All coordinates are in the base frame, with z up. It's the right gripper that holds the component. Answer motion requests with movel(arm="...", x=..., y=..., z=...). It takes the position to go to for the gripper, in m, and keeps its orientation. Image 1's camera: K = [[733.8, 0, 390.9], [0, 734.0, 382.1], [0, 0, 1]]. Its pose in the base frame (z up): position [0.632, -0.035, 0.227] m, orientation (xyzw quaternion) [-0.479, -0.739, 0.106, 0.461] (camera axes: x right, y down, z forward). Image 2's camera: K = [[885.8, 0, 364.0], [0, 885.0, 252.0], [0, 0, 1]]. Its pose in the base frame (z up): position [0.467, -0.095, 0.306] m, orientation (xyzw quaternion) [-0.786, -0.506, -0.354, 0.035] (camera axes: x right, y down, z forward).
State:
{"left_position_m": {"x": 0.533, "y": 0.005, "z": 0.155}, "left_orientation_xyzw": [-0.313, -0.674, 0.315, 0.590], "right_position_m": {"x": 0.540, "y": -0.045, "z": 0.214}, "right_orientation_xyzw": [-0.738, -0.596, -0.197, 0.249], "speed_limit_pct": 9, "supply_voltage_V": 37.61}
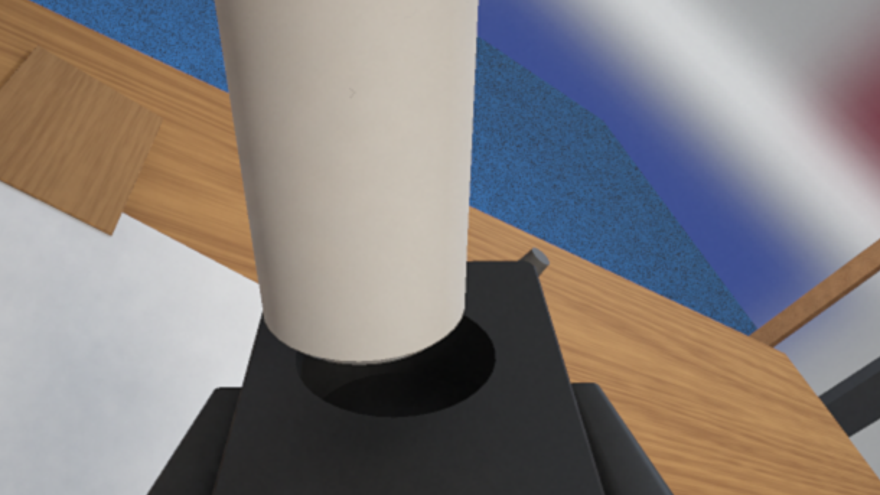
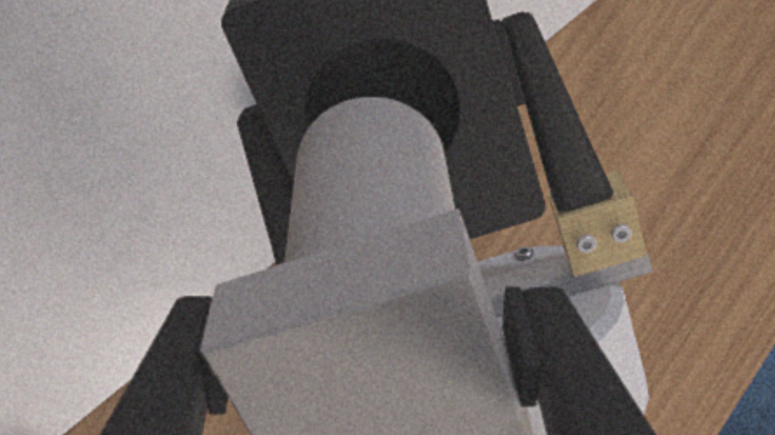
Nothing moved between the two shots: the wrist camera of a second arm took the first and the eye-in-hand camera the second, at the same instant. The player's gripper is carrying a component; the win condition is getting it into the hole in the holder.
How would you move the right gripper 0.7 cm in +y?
movel(arm="right", x=0.540, y=-0.038, z=0.214)

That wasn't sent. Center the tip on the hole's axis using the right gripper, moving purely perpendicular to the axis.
movel(arm="right", x=0.535, y=-0.042, z=0.216)
